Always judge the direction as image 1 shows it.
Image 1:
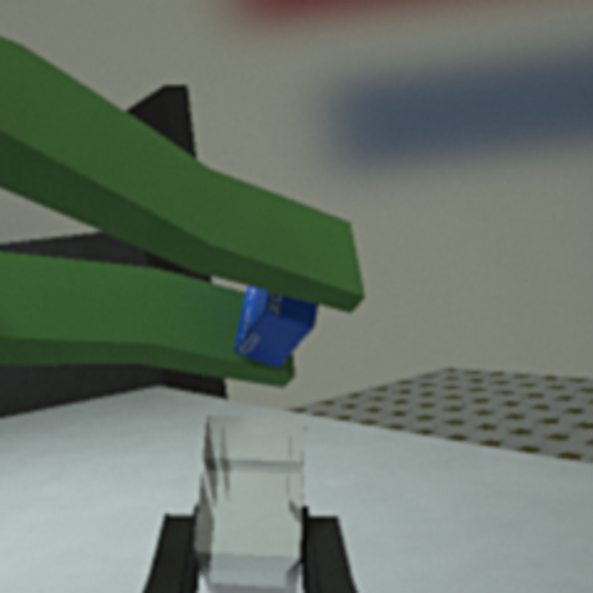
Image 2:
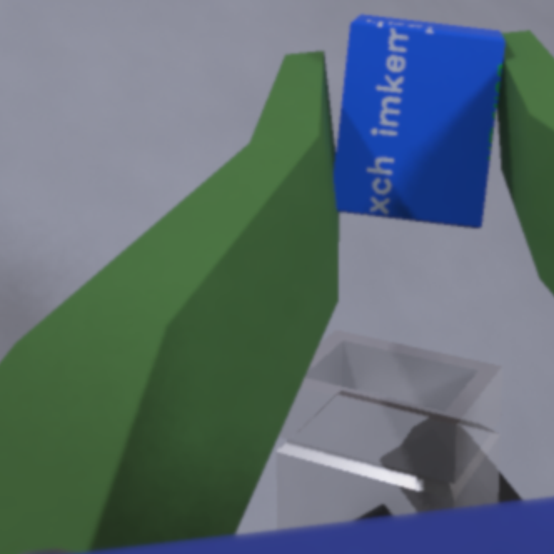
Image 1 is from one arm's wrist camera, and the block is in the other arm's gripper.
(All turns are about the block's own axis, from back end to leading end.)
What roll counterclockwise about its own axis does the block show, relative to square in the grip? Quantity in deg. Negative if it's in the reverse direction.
5
